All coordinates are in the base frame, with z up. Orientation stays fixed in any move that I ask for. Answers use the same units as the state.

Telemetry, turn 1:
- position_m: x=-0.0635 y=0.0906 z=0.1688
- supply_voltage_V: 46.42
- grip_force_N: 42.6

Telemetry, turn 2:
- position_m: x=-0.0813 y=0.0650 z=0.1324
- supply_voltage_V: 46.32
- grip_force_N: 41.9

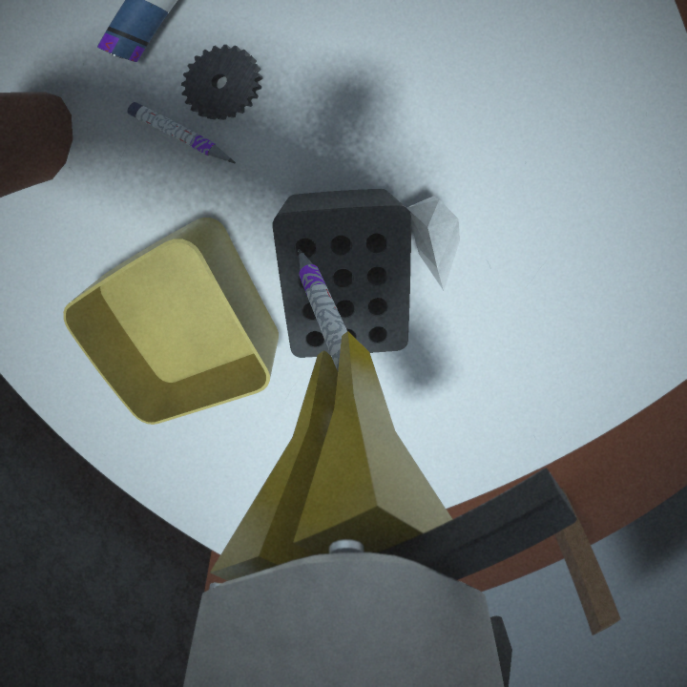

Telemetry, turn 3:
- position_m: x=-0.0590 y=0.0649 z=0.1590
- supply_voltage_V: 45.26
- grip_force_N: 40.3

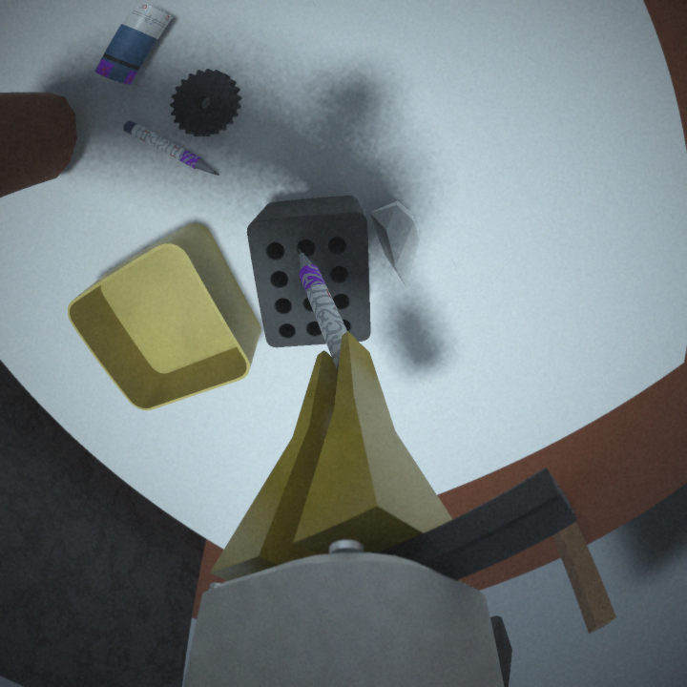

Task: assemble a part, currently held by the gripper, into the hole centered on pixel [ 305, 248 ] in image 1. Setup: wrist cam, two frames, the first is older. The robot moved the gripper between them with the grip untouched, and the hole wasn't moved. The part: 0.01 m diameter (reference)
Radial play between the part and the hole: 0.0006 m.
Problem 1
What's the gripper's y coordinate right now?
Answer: 0.0649 m
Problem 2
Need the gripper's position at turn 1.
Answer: x=-0.0635 y=0.0906 z=0.1688
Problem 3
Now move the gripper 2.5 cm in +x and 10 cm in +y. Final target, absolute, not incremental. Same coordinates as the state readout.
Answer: x=-0.0340 y=0.1649 z=0.1590
